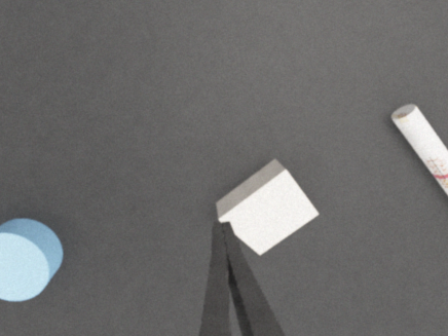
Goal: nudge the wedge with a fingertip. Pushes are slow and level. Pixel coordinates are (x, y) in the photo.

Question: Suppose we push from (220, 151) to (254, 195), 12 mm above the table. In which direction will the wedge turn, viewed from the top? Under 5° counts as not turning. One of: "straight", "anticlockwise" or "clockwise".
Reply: straight

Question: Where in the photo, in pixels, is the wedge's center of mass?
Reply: (263, 205)
